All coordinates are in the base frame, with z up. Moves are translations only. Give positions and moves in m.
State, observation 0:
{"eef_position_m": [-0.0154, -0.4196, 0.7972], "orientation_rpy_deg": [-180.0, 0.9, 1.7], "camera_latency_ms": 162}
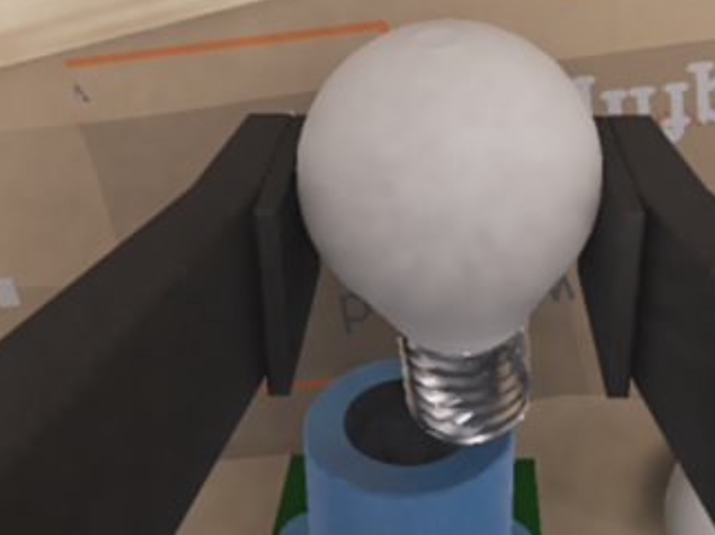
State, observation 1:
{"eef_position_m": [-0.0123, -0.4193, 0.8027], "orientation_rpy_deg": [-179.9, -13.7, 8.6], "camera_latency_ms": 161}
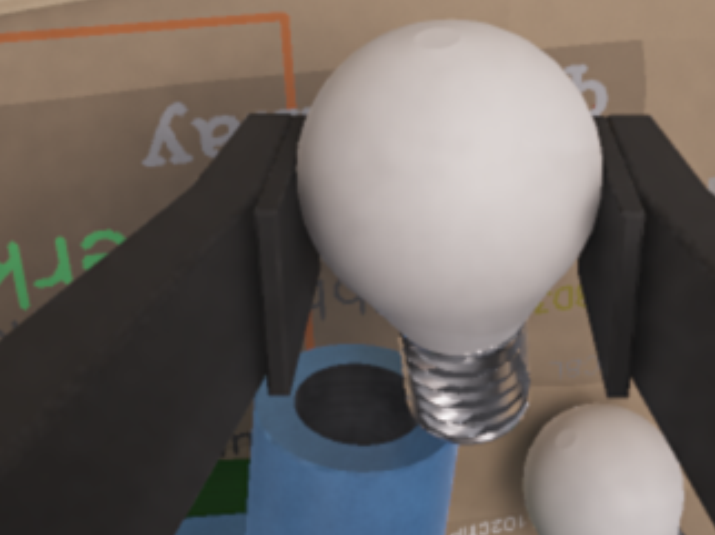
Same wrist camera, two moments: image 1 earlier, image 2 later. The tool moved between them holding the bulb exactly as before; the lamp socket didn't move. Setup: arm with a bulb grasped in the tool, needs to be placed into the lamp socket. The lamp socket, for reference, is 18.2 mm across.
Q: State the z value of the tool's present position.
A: 0.8027
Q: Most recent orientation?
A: [-179.9, -13.7, 8.6]
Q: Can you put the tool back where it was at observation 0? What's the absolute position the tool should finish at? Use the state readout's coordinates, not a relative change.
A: [-0.0154, -0.4196, 0.7972]
